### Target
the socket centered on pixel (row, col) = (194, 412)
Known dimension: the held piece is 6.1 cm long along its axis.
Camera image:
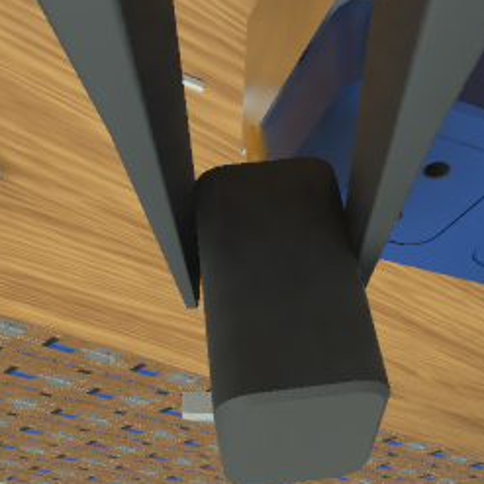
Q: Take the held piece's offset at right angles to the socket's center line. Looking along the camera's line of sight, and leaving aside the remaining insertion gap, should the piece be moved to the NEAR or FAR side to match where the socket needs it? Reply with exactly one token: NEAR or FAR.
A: FAR

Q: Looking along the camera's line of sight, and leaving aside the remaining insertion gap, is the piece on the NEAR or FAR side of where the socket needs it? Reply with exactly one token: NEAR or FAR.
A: NEAR

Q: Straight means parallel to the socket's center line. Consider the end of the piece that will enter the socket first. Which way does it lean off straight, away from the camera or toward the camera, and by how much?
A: Away from the camera, 3°

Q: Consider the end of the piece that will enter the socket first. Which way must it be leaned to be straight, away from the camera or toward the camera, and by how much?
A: Toward the camera, 3°

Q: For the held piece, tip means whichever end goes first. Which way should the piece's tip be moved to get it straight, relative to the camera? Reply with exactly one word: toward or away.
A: toward

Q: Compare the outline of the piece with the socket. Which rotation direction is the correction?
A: Clockwise

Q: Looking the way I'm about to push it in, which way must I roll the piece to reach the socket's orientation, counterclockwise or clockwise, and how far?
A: Clockwise, 23°.

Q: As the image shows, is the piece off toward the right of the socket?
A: No

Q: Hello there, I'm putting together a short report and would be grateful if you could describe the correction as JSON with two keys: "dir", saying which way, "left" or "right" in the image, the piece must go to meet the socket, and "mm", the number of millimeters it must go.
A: {"dir": "right", "mm": 34}

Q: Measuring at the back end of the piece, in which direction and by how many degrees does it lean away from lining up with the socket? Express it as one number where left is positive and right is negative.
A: -9°

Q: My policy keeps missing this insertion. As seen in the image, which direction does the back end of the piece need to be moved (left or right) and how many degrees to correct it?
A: Left, 9 degrees
